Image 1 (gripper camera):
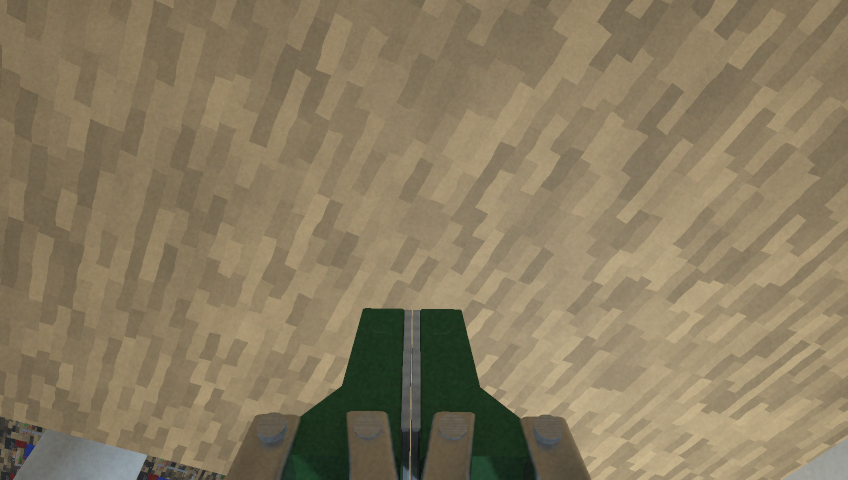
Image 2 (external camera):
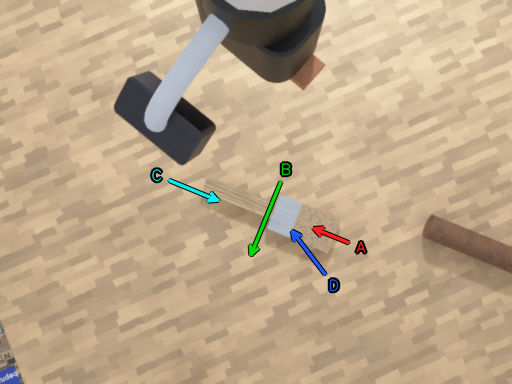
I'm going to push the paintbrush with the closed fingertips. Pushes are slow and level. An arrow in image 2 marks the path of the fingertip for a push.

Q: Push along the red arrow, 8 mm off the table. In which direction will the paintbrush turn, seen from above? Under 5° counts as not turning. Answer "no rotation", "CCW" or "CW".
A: no rotation
